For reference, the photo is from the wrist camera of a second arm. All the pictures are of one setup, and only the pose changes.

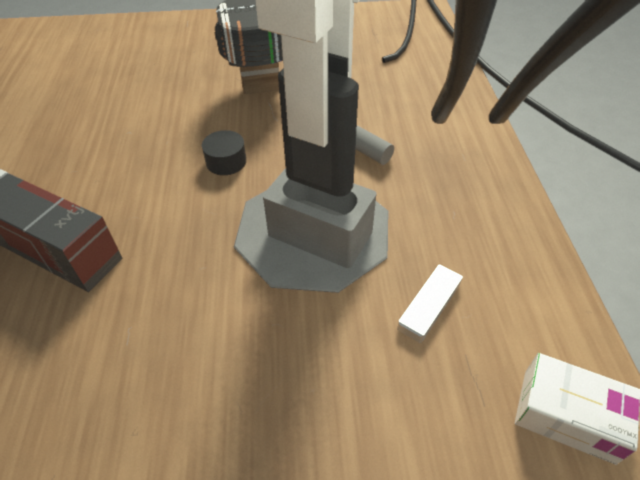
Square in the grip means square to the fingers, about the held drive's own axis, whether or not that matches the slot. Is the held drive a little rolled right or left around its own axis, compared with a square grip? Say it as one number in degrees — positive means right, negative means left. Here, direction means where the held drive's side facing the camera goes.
0.0
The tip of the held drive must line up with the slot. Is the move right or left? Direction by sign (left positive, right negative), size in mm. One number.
0
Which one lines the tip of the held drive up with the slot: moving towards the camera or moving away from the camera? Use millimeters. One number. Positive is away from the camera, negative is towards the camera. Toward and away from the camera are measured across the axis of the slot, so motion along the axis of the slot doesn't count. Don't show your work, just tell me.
0
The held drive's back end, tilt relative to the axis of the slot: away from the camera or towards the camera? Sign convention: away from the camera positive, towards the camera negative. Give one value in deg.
0.0
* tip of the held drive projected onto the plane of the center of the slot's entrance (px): (319, 194)

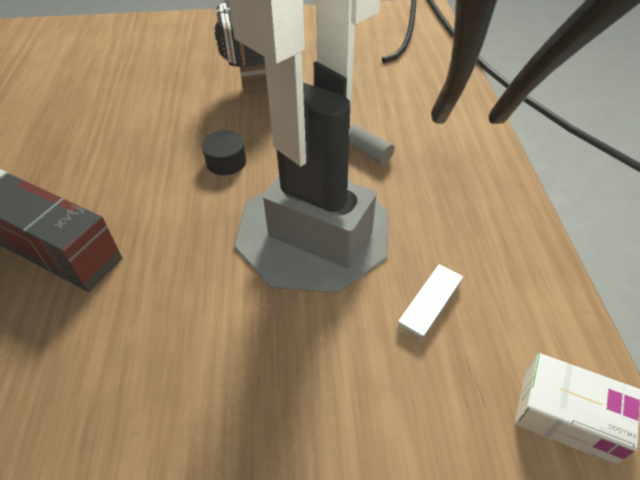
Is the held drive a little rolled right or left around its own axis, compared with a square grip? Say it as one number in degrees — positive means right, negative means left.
15.7
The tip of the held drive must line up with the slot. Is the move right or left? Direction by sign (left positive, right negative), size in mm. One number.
-3
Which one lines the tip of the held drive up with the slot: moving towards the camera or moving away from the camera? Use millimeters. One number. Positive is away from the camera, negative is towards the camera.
7
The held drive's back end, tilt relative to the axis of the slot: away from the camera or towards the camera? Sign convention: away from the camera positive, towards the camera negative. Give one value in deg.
-0.6
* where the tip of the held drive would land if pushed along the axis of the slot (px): (313, 203)

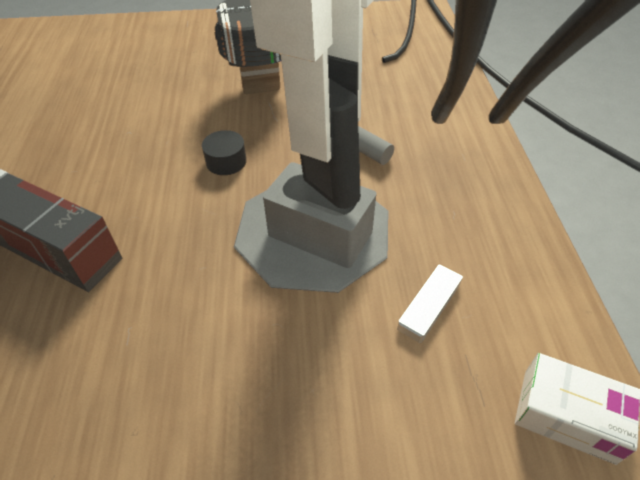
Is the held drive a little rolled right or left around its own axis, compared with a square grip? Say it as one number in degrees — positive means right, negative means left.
-23.2
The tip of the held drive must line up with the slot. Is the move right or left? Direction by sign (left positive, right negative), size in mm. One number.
6
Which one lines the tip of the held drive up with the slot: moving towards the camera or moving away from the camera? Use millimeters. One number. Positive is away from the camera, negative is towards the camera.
3
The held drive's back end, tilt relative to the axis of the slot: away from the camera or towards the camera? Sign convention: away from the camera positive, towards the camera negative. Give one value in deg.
-0.2
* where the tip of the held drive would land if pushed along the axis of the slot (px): (331, 198)

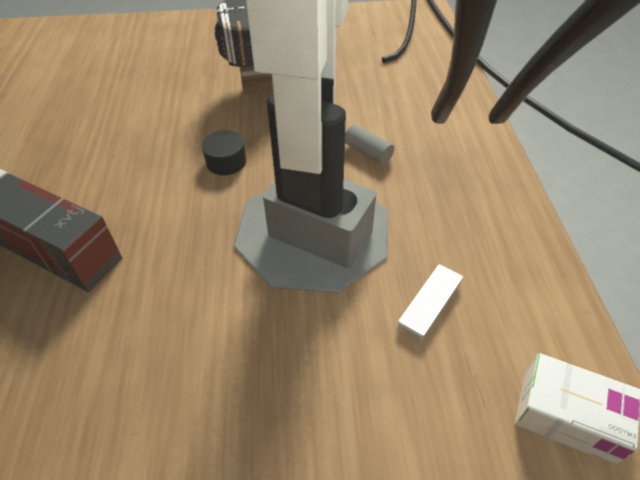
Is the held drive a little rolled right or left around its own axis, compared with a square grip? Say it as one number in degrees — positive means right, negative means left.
-14.8
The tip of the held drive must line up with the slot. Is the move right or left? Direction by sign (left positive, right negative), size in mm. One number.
-6
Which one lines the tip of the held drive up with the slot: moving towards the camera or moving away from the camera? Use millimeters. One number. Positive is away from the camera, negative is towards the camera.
6
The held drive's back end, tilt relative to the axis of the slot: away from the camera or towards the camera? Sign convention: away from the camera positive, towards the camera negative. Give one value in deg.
0.0
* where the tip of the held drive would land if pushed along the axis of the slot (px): (309, 202)

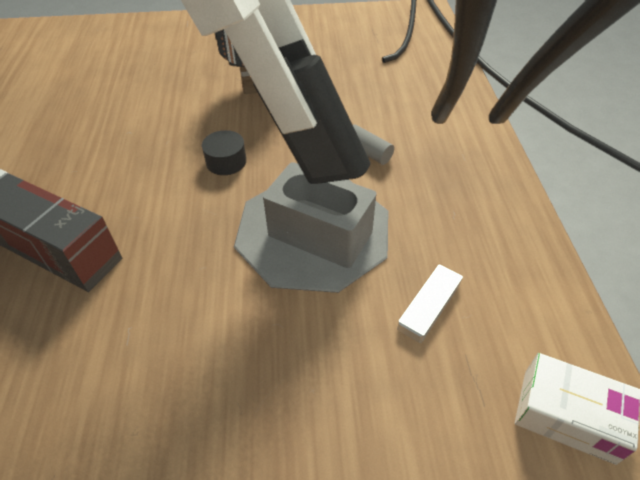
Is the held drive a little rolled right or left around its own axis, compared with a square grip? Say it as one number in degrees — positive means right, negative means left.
0.0
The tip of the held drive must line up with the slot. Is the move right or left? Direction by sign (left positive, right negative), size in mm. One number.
11
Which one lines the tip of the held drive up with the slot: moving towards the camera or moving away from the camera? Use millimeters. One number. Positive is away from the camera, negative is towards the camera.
-2
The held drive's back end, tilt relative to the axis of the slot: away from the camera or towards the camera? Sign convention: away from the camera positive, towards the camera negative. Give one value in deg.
12.9
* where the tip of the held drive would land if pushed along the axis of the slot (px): (338, 192)
